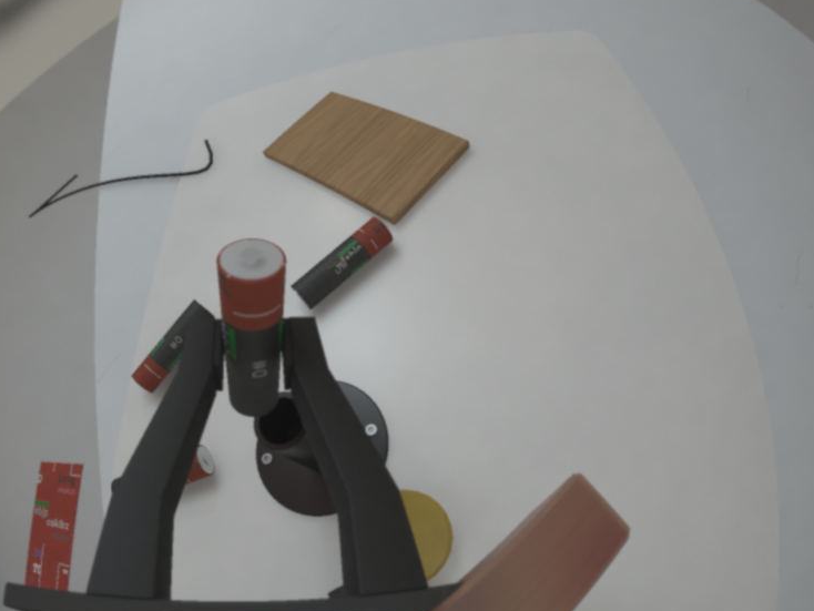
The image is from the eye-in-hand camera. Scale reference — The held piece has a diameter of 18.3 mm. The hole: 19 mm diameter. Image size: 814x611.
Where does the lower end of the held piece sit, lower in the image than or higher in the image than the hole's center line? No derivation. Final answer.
higher
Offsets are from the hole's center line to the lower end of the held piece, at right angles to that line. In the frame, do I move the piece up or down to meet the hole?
down
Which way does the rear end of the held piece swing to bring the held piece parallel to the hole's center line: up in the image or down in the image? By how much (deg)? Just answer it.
13° down
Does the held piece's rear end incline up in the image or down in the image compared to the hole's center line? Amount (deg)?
13° up
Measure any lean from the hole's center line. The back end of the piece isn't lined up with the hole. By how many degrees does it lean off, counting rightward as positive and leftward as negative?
+25°
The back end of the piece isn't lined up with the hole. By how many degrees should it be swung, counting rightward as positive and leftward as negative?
-25°
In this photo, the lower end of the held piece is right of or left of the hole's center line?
left
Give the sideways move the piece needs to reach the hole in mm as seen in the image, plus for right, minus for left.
+5.0 mm
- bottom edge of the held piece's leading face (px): [253, 417]
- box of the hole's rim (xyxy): [258, 397, 303, 444]
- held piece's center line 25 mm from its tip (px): [253, 354]
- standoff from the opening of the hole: 13.3 mm
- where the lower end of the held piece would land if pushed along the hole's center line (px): [268, 406]
